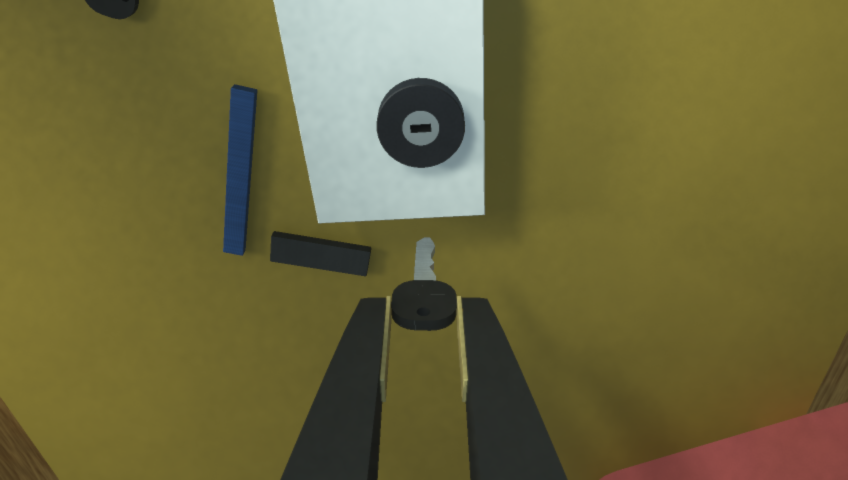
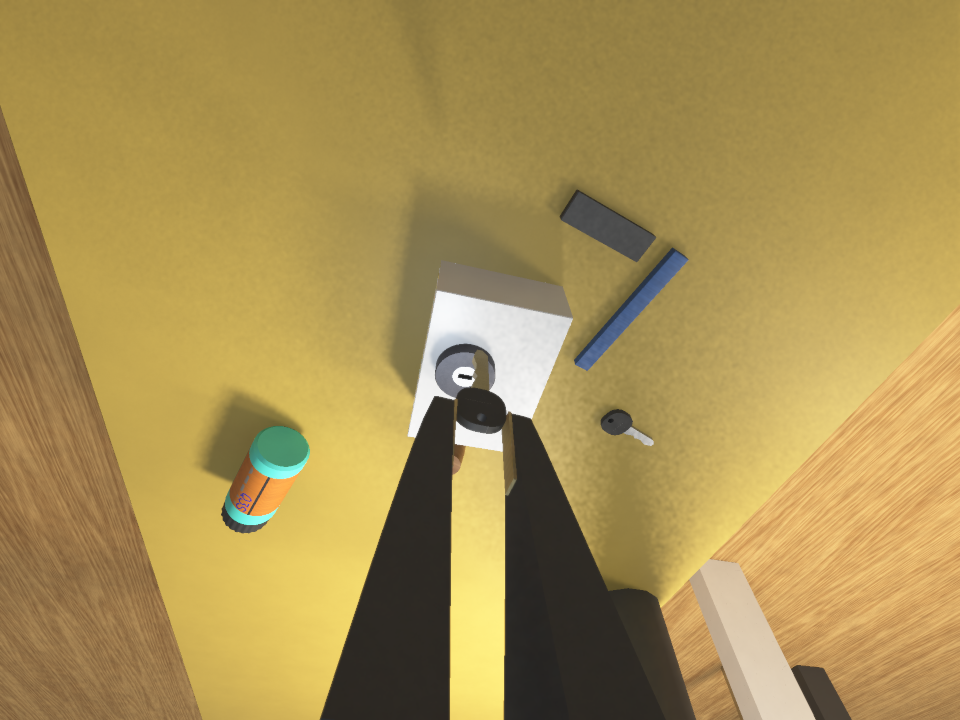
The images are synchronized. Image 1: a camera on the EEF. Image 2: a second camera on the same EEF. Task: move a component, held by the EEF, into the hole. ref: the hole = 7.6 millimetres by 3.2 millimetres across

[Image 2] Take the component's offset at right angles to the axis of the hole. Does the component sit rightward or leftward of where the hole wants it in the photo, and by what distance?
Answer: Rightward, 6.4 mm
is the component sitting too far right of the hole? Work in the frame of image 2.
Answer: yes
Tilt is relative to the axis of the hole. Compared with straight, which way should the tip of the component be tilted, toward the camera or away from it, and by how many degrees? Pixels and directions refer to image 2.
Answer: Away from the camera, 2.2°
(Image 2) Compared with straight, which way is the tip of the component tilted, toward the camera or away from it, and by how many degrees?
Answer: Toward the camera, 2.2°
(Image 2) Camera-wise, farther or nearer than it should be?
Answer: Nearer
